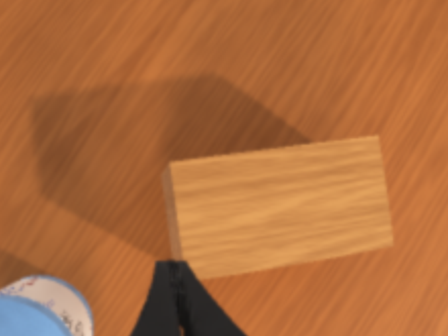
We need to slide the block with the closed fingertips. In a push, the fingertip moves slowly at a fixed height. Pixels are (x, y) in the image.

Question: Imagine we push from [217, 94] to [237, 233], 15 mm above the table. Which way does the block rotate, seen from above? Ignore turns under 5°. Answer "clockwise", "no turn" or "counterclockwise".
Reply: counterclockwise
